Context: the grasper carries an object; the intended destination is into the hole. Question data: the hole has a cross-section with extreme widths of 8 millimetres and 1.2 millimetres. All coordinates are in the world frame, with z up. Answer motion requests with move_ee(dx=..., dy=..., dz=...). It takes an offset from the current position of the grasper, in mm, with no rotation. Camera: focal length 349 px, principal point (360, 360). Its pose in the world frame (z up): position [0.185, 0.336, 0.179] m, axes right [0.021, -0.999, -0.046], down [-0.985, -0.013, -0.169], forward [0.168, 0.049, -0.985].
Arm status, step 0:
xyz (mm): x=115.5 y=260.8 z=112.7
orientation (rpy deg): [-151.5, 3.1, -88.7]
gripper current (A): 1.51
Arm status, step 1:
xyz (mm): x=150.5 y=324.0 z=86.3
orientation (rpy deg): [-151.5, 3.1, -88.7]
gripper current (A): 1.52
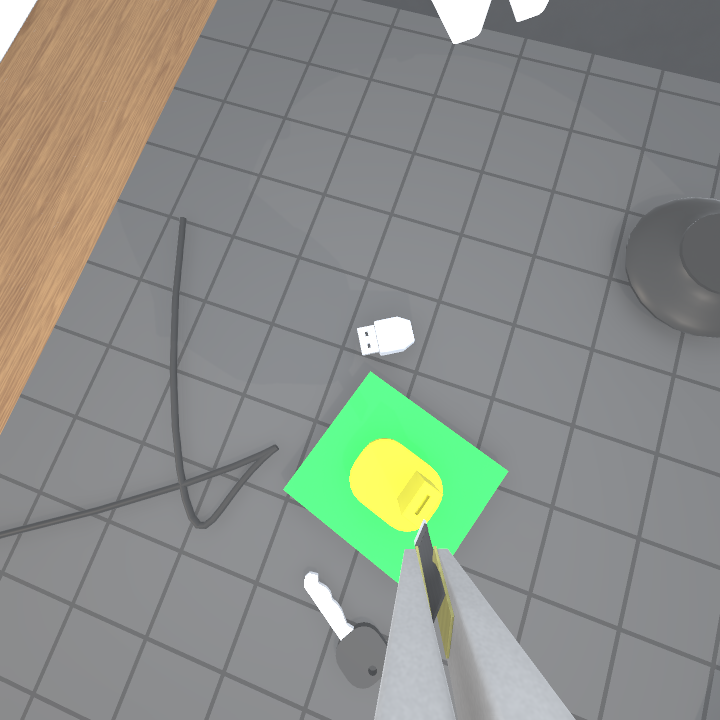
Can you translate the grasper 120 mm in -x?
move_ee(dx=-120.0, dy=0.0, dz=0.0)
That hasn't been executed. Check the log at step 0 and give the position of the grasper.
x=115.5 y=260.8 z=112.7
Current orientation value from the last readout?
[-151.5, 3.1, -88.7]
